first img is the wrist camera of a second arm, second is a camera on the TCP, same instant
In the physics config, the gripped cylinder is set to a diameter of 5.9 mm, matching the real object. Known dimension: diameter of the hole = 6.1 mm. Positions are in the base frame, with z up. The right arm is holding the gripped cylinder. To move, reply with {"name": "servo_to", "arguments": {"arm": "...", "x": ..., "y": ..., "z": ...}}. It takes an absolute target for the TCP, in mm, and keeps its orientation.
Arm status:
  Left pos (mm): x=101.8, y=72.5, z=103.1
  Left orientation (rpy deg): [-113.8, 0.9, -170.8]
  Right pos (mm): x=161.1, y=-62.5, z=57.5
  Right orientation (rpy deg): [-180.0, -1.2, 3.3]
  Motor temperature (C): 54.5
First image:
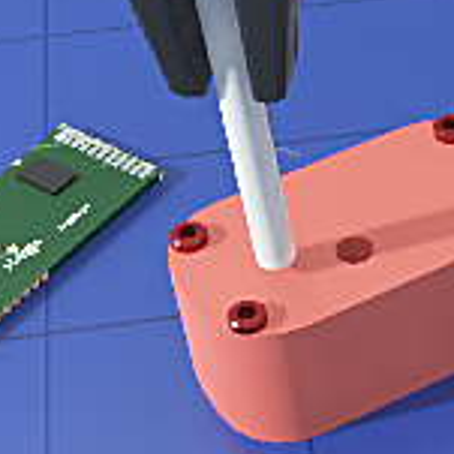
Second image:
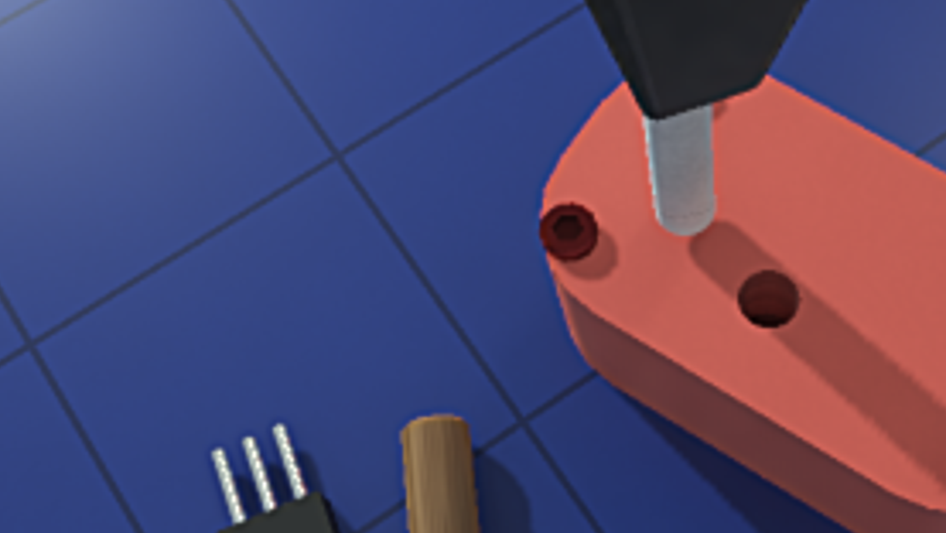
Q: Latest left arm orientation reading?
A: [-113.8, 0.9, -170.8]
